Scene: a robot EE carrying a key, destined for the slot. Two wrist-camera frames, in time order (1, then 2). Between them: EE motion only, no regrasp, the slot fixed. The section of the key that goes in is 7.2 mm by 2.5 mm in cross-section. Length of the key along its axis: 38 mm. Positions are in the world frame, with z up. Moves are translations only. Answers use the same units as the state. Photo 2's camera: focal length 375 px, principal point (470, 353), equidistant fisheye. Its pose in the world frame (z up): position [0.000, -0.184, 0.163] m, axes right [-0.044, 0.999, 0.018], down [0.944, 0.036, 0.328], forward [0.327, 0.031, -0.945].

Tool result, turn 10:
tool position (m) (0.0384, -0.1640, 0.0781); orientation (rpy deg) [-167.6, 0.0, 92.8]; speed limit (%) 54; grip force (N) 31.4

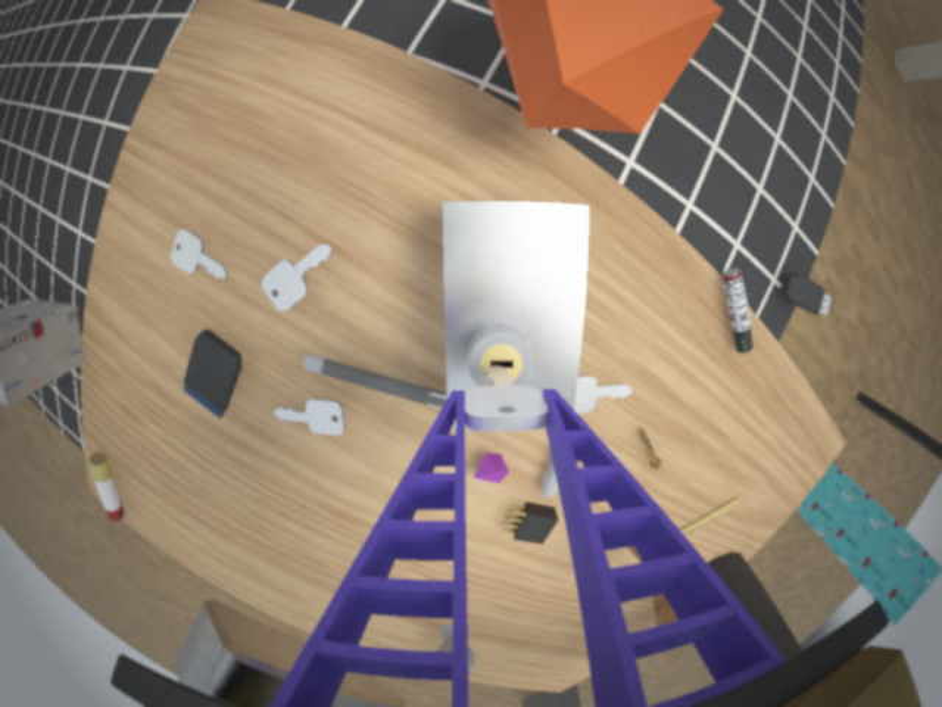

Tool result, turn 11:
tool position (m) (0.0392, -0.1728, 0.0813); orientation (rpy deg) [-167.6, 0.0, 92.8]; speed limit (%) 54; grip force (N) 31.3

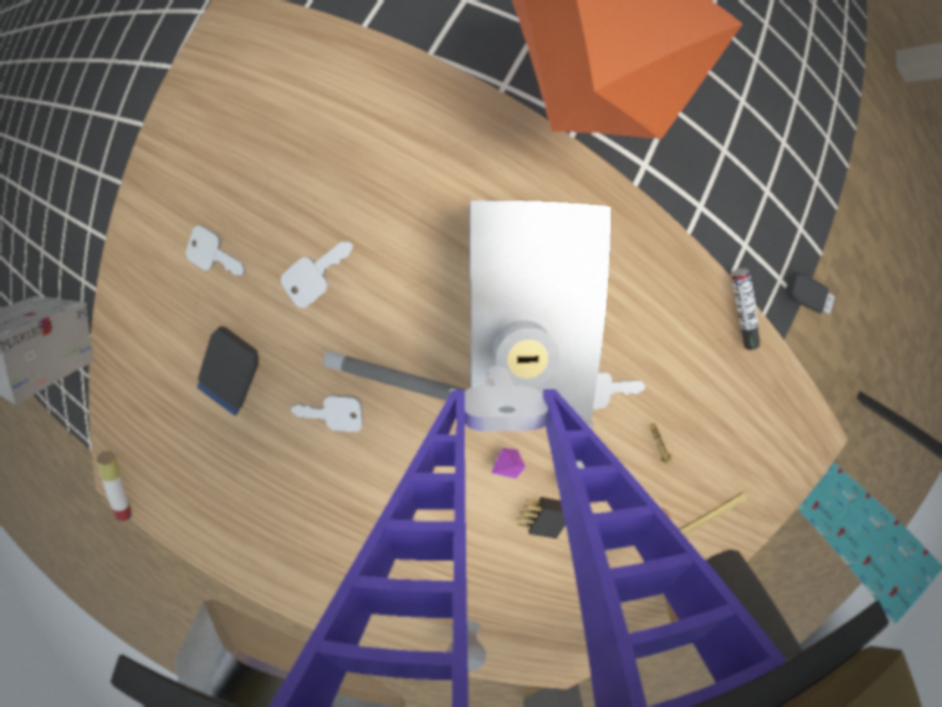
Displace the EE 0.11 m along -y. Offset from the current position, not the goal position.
(0.0000, -0.1100, 0.0000)
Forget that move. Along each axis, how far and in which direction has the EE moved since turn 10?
(0.0008, -0.0088, 0.0032)
